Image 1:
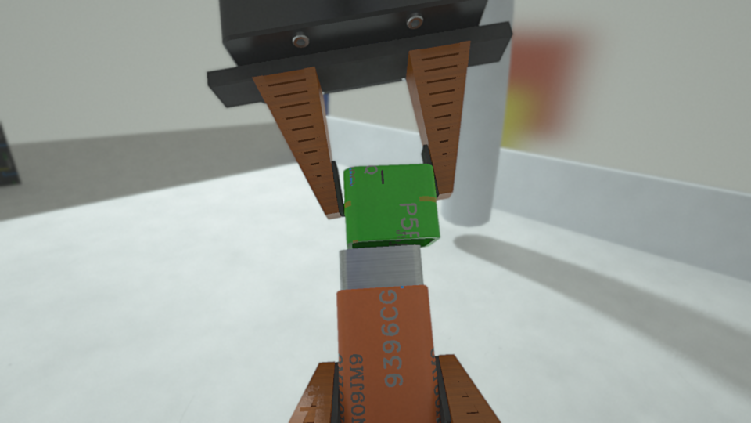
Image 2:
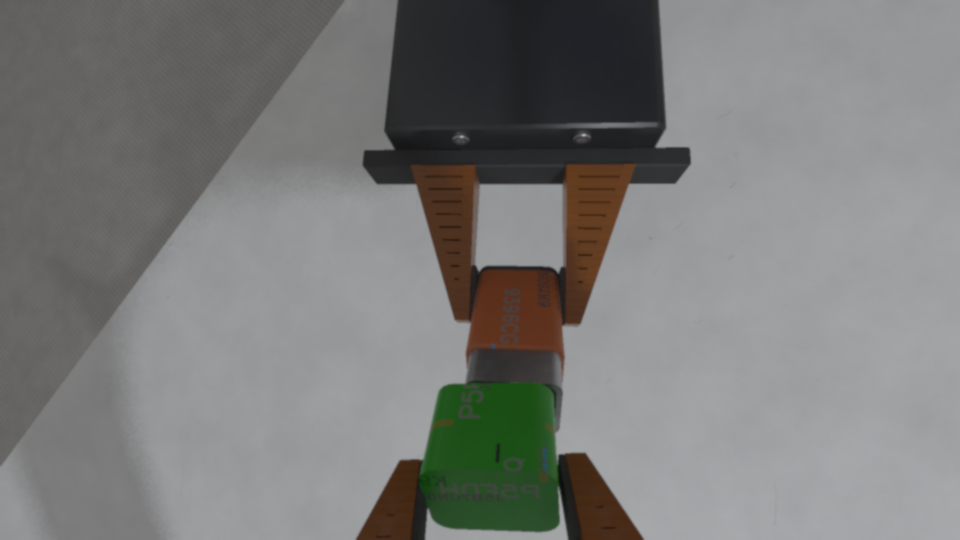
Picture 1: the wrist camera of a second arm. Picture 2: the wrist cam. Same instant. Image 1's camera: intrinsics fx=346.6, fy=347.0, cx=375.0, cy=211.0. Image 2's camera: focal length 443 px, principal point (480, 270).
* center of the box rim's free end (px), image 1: (379, 251)
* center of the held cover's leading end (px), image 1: (391, 245)
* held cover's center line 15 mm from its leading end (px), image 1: (387, 194)
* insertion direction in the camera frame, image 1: [0.06, 0.97, -0.24]
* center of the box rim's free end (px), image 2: (512, 408)
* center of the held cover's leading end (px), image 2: (497, 413)
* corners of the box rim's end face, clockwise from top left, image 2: (463, 380), (563, 385), (559, 435), (467, 429)
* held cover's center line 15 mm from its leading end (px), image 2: (492, 476)
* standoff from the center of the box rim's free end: 1.6 mm
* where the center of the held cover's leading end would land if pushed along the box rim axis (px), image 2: (497, 408)
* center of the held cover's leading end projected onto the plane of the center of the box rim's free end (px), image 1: (391, 250)
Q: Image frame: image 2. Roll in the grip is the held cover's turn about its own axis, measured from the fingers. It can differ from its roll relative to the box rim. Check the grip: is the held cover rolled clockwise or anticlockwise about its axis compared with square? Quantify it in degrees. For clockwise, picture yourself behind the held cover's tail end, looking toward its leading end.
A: 5° anticlockwise
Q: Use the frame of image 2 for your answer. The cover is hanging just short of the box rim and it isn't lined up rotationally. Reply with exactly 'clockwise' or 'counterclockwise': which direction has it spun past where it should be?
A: counterclockwise
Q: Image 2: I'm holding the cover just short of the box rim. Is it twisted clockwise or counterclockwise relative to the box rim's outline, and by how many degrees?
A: Counterclockwise, 5 degrees.
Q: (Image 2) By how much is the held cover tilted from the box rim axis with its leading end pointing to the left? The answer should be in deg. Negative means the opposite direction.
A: 0
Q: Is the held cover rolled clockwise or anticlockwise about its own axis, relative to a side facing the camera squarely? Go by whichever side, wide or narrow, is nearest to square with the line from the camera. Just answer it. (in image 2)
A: anticlockwise
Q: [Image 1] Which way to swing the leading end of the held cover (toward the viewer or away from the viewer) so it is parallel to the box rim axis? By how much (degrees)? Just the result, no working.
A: 0°
